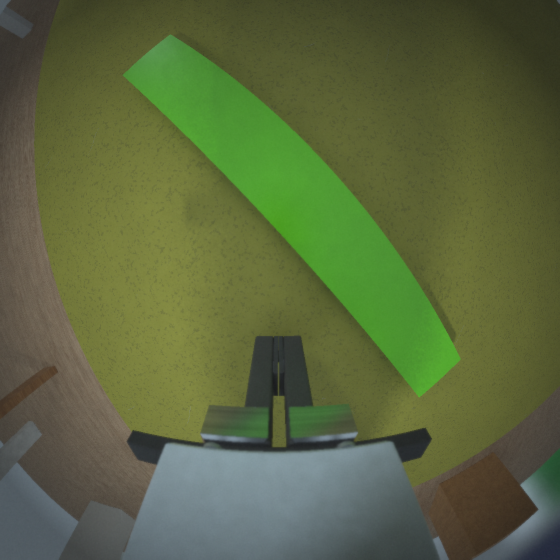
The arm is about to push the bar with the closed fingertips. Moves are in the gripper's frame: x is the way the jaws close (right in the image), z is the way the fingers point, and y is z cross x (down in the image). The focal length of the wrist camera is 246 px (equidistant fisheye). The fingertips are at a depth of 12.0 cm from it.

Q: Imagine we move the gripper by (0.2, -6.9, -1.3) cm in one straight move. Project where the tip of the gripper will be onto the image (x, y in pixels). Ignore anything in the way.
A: (282, 201)

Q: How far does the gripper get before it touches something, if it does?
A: All the way

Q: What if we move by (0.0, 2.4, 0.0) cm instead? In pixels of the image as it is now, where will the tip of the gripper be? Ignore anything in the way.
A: (278, 383)

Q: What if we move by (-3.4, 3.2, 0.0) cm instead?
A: (220, 392)

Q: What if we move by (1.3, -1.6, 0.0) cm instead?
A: (304, 317)

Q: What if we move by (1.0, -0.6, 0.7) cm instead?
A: (298, 328)

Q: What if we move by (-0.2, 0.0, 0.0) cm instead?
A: (275, 346)
